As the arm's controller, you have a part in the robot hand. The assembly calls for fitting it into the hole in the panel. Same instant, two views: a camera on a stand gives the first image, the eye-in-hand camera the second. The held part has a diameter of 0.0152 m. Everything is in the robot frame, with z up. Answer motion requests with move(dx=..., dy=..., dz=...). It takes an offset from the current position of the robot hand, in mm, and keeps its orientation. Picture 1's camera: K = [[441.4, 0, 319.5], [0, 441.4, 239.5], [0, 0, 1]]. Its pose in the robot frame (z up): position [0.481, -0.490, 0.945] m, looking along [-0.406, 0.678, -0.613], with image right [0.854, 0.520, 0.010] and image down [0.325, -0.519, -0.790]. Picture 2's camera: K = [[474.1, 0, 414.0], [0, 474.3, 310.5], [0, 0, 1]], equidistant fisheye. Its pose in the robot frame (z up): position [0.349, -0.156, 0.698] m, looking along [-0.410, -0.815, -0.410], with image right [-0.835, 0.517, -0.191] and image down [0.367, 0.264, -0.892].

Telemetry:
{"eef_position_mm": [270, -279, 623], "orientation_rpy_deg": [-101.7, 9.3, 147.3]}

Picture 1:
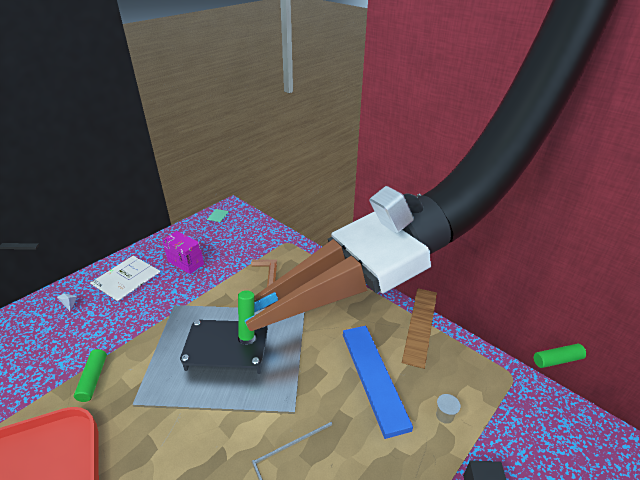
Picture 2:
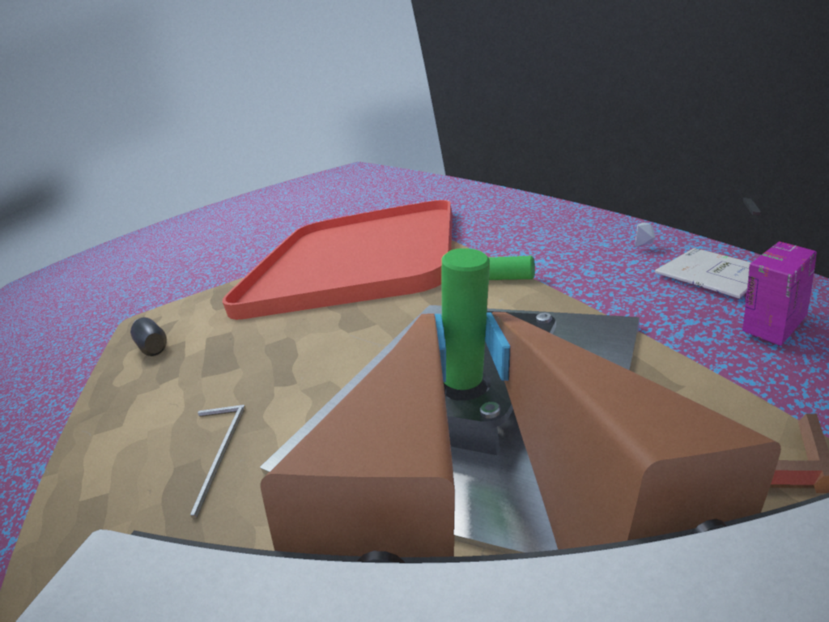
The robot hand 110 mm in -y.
move(dx=0, dy=-110, dz=0)
